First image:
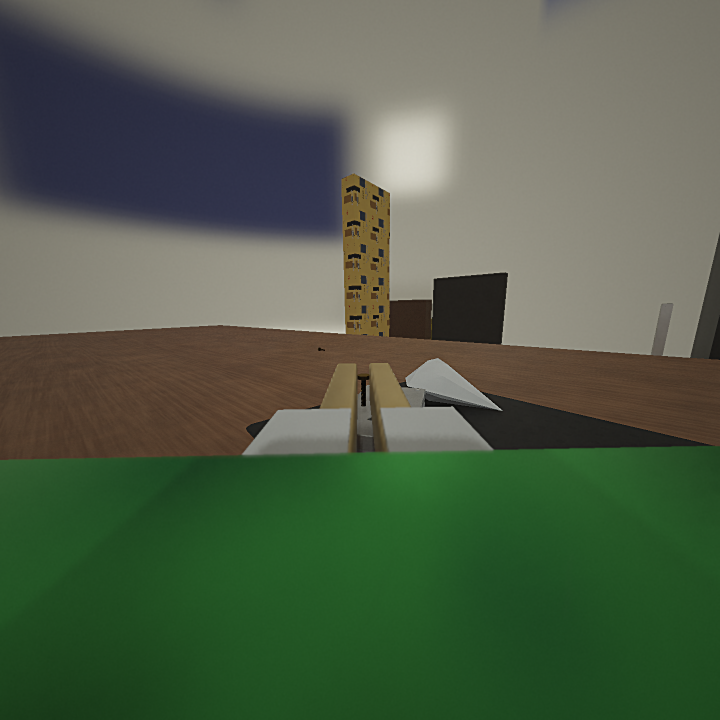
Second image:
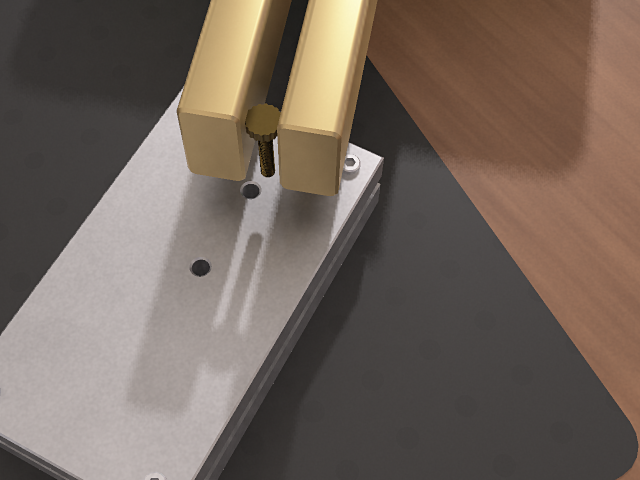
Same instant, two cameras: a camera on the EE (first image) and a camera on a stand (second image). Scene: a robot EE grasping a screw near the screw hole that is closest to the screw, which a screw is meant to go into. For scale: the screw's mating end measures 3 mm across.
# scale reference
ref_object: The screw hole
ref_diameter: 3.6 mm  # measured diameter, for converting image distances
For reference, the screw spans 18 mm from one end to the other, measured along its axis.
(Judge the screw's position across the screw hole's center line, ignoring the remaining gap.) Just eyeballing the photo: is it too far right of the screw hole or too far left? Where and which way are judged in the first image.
It's too far left.

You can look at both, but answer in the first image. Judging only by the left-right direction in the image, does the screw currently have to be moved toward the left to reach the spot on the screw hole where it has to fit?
No

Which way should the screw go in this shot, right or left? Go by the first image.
It should go right.
